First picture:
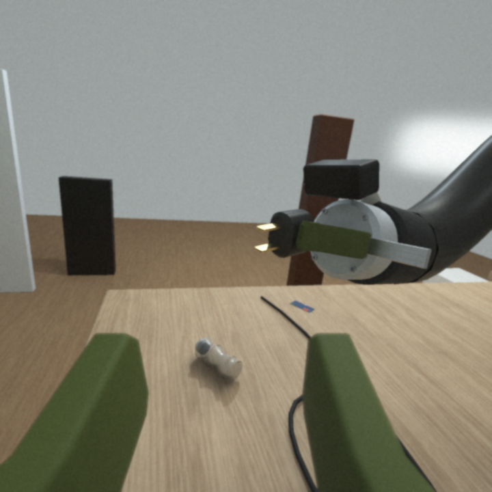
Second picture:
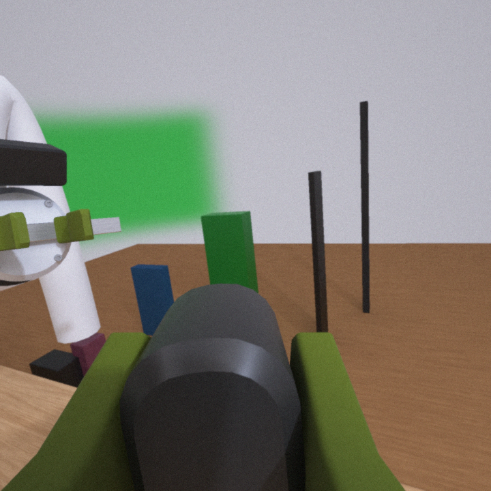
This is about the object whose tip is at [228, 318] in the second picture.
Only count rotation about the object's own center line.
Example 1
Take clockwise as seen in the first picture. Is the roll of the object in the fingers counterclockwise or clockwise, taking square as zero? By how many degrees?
6° clockwise
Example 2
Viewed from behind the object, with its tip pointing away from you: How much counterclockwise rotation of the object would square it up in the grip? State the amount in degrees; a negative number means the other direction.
-6
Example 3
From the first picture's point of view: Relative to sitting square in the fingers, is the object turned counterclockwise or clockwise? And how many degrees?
6° clockwise
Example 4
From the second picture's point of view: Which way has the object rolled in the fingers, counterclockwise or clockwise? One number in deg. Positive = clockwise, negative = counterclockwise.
-6
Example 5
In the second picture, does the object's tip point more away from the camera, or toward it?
away
